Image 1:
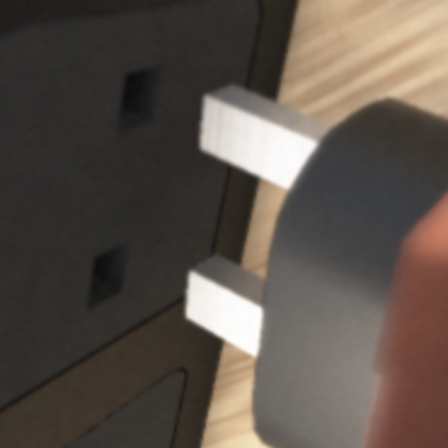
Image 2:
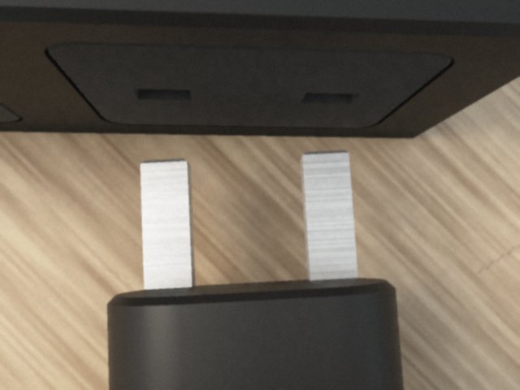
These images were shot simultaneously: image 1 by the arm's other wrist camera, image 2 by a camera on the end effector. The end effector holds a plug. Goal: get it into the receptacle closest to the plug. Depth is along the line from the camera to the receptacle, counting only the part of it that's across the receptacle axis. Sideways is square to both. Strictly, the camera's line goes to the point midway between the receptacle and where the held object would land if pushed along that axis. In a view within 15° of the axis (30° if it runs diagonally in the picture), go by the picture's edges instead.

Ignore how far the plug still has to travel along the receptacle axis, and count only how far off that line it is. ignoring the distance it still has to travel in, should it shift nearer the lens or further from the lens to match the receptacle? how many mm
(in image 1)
nearer the lens, 4 mm
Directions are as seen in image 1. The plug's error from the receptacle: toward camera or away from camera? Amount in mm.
Away from camera, 4 mm.
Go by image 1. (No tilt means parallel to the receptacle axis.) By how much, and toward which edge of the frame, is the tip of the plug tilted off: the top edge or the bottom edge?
2° toward the bottom edge
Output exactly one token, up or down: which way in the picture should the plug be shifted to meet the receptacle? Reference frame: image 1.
down
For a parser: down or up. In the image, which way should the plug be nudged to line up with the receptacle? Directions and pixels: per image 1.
down
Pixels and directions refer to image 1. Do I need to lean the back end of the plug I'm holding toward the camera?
No.
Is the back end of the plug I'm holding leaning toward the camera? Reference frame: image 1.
Yes.
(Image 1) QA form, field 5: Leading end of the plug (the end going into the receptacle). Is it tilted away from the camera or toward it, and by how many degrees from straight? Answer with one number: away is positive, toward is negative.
2°
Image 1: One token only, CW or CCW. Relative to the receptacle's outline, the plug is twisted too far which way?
CCW
